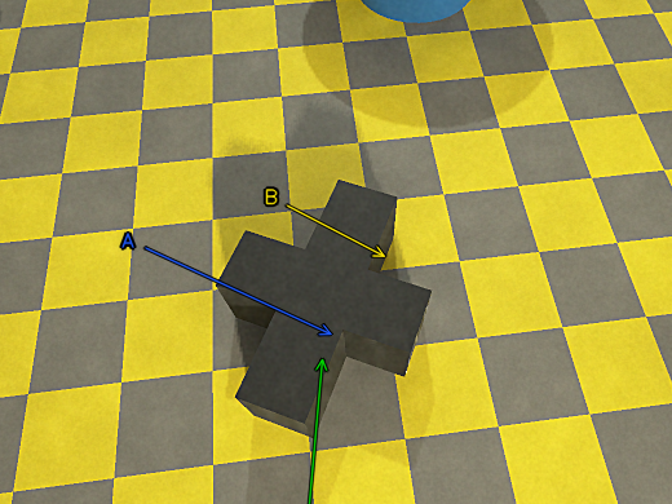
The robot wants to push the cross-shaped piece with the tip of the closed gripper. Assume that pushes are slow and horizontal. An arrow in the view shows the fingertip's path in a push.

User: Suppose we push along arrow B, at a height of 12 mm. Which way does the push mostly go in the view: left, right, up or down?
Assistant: right

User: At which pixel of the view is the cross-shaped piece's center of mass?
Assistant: [326, 305]

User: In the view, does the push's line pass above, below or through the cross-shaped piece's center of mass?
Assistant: Above it

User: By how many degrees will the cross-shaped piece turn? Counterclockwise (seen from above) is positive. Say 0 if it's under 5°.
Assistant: -34
